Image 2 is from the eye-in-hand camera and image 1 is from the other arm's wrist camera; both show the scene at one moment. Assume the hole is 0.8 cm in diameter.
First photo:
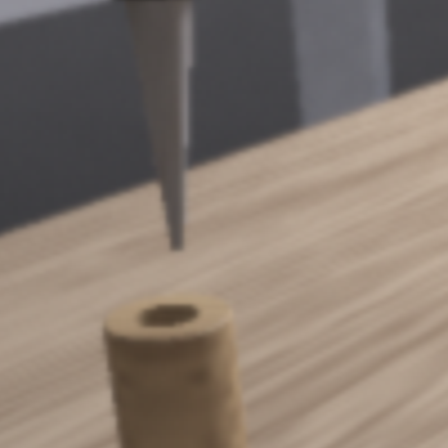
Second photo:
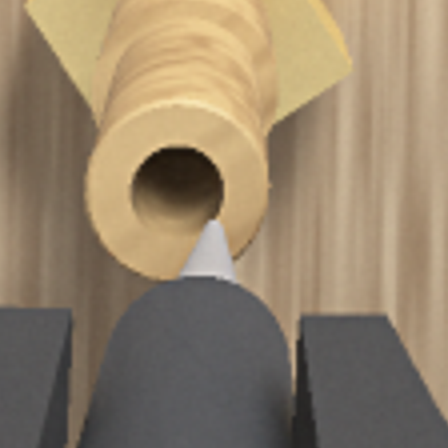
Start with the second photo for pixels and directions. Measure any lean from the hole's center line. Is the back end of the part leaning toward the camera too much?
Yes

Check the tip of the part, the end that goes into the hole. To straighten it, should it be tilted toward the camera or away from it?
Toward the camera

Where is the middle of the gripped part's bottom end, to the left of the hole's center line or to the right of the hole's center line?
Right

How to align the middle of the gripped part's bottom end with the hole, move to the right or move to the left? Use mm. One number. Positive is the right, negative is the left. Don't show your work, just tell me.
-3.1

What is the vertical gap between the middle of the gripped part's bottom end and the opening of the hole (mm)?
8.6 mm

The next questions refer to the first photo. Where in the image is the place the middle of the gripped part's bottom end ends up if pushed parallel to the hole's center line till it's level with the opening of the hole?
(186, 319)

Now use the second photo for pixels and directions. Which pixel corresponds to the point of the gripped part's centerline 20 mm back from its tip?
(203, 318)

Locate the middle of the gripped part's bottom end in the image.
(213, 229)

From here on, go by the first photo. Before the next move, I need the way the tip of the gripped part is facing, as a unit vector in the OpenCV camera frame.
[0.06, 0.95, 0.29]

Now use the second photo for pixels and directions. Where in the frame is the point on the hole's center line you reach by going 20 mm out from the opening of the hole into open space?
(168, 293)

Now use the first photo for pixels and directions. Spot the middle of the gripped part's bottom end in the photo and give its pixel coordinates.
(177, 250)

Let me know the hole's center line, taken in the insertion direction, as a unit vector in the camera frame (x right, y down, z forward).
[0.09, 0.92, 0.38]

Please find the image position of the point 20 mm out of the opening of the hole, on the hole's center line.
(145, 151)

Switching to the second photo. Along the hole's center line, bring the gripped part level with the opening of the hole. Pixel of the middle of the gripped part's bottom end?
(214, 190)

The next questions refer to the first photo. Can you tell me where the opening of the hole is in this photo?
(166, 315)

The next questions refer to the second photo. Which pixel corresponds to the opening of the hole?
(177, 192)

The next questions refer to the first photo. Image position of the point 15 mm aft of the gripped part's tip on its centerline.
(167, 119)
